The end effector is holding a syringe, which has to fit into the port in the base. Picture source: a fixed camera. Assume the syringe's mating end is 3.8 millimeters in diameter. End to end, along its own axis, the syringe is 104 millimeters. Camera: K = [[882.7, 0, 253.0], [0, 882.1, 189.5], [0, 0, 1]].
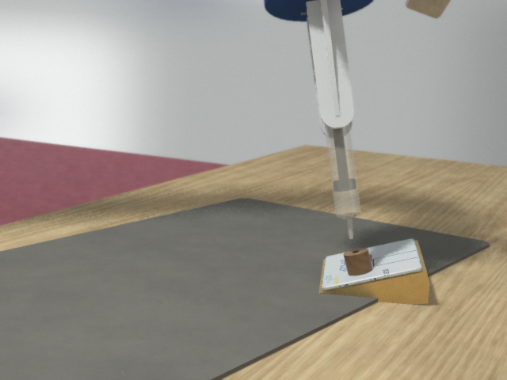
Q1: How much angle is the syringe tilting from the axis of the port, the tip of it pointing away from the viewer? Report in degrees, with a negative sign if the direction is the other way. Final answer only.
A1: -18

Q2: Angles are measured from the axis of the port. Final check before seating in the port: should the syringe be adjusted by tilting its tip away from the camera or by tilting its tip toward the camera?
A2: It should be adjusted by tilting its tip 18° away from the camera.

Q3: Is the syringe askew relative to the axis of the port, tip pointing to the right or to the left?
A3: left

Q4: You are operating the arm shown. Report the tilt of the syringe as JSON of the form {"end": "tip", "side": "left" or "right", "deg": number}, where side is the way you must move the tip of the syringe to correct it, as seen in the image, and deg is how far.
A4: {"end": "tip", "side": "right", "deg": 6}

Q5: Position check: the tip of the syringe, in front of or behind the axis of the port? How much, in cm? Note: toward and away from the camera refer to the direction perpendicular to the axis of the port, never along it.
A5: Can't tell exactly from this view: somewhere between 1.40 cm in front and 0.20 cm in front. I'd look again from closer, or from another side.

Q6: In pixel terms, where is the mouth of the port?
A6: (355, 251)

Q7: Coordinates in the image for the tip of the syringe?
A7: (351, 238)

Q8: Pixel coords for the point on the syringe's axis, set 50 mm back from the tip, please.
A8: (342, 166)

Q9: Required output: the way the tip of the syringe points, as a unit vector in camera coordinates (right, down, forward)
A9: [0.11, 0.98, -0.17]

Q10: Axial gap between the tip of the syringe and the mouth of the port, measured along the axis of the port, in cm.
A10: 1.06 cm

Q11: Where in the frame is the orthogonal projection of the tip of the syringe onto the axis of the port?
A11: (352, 237)

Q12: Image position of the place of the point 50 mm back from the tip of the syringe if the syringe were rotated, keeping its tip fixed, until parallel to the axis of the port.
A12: (334, 167)

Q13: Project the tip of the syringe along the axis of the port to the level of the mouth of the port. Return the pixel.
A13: (354, 253)
